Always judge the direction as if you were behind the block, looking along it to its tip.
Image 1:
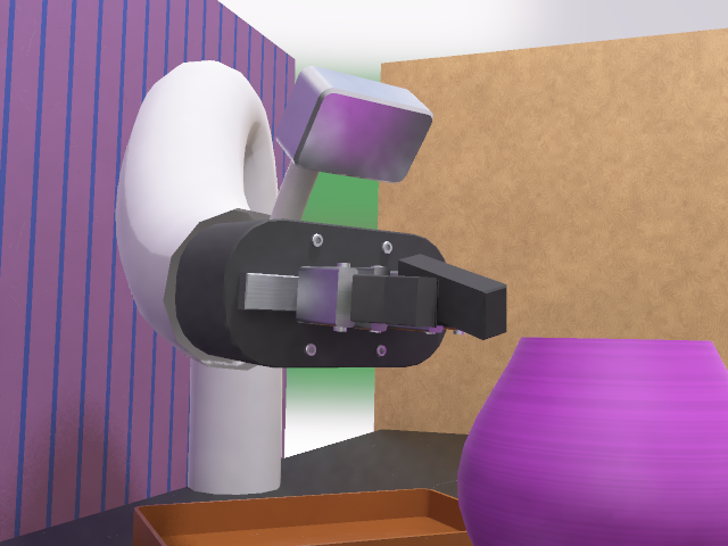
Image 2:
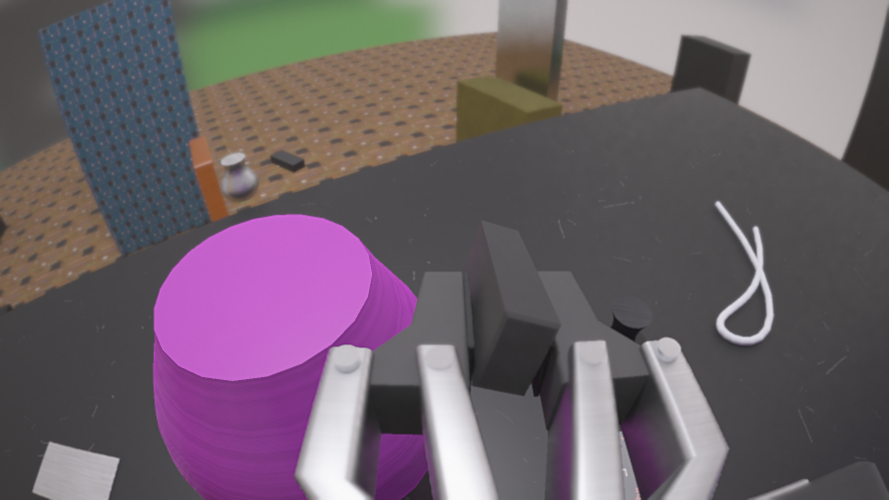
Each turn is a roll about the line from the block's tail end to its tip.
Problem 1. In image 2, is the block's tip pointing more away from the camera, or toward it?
away

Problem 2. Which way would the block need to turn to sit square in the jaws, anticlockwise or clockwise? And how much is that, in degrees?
anticlockwise, 17°
